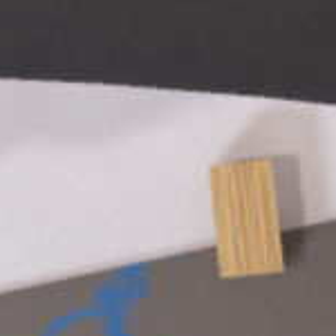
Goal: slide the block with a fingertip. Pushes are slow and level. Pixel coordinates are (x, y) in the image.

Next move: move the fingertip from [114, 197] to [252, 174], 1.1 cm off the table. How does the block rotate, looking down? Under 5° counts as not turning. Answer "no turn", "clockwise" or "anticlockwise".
clockwise
